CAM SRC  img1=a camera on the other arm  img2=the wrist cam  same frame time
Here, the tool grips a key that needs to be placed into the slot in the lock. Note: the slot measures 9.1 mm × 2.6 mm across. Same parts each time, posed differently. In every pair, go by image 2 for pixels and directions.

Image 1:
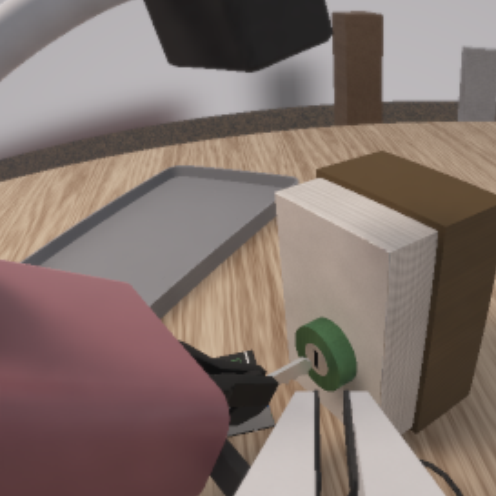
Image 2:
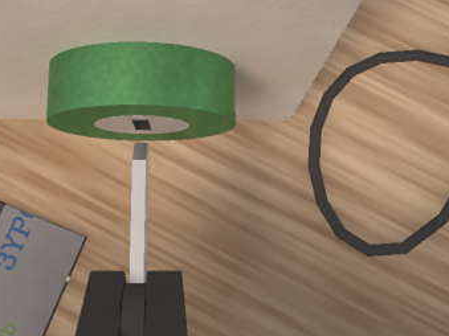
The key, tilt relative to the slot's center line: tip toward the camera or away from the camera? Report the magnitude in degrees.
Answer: 0°
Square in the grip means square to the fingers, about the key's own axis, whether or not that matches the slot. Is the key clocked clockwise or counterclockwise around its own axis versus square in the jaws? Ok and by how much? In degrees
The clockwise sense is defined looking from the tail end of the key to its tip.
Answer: 0°
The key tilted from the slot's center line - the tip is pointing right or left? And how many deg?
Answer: 0°

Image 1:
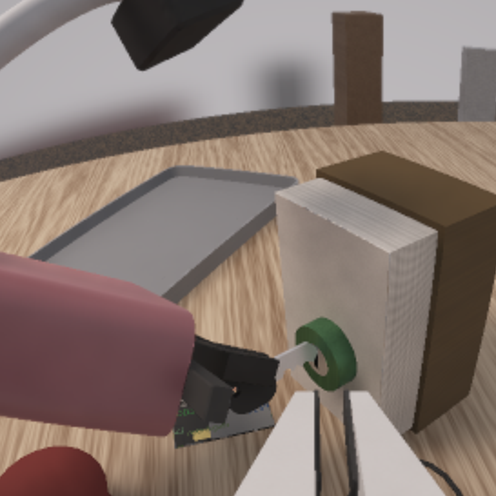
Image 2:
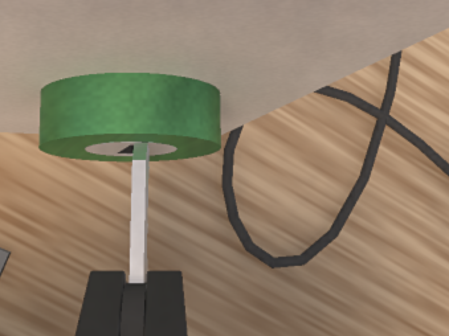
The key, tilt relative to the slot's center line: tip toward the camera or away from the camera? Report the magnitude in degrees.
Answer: 0°
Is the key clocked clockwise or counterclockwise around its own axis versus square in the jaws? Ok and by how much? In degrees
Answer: 0°
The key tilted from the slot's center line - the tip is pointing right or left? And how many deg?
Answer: right, 1°
